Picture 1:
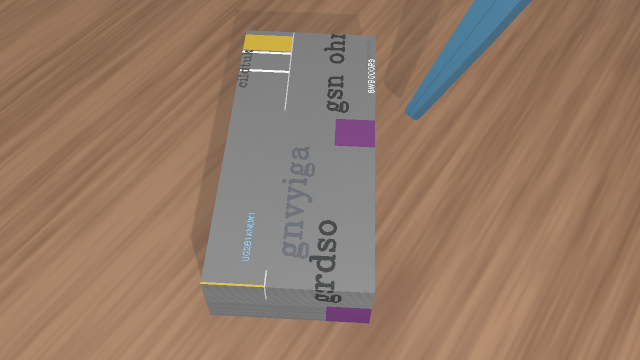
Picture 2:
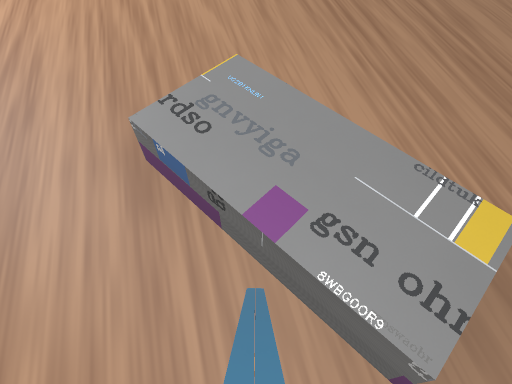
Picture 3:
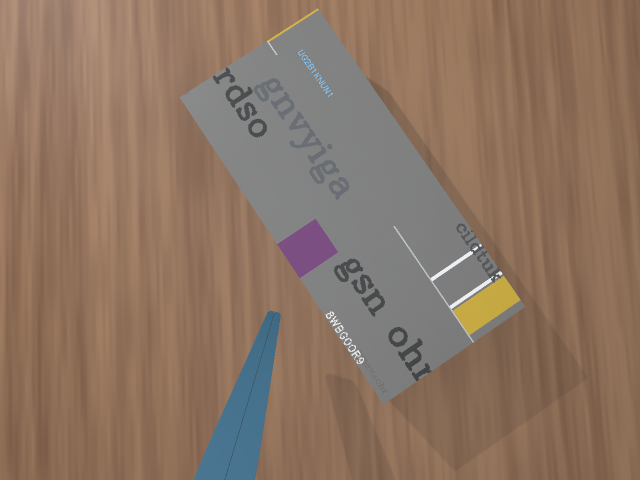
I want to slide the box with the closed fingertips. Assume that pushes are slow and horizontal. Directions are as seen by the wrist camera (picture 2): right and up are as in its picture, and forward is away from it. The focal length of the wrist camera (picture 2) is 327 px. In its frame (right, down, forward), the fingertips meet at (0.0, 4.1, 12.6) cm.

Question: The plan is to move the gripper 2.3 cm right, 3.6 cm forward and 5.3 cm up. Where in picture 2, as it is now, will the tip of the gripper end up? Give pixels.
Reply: (301, 167)

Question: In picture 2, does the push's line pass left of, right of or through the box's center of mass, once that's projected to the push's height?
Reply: Through it

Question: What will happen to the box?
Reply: It slides along with almost no turn.
